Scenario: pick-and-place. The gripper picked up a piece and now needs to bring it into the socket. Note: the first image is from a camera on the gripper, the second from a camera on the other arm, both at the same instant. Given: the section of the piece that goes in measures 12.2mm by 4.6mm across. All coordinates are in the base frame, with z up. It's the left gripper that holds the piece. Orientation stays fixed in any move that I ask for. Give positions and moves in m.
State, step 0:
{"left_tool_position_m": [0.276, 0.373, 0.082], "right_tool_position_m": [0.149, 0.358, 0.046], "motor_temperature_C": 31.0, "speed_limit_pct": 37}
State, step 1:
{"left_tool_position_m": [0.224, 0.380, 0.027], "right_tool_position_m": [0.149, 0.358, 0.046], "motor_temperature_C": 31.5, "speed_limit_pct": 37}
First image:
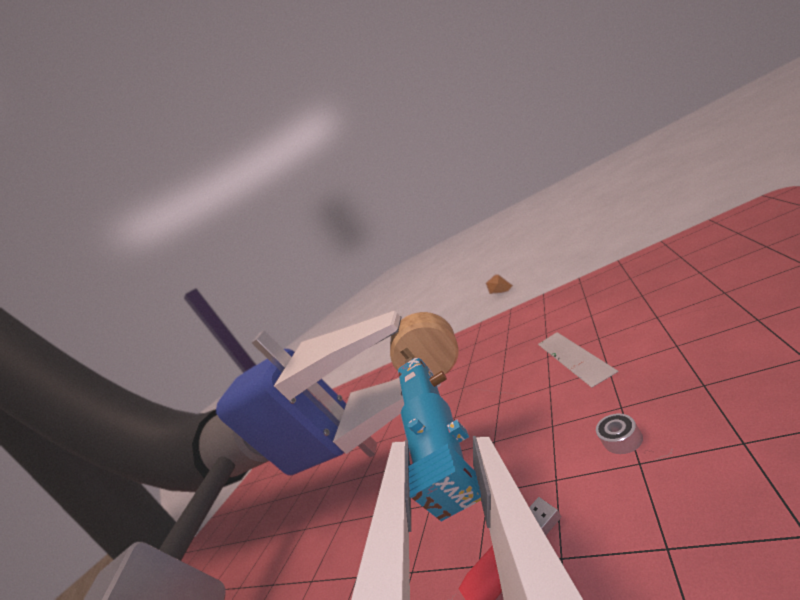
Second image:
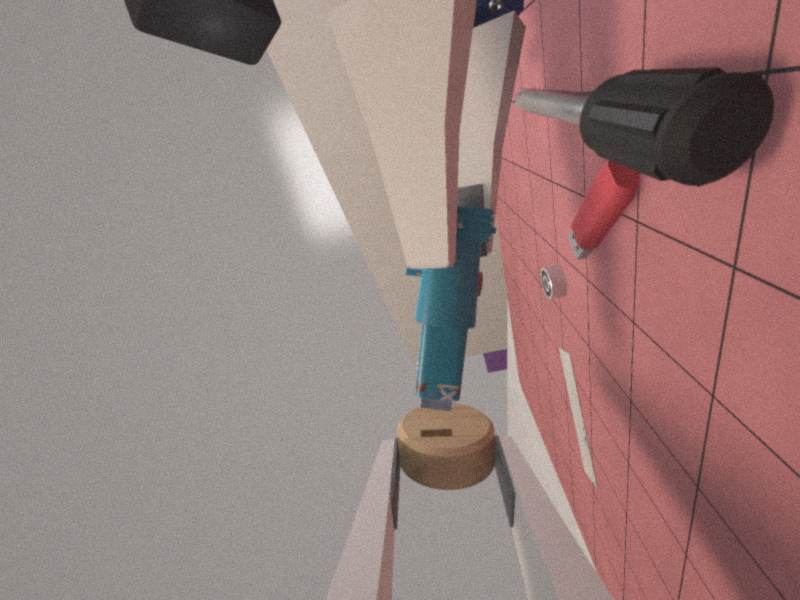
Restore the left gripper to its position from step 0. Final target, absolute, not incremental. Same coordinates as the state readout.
[0.276, 0.373, 0.082]
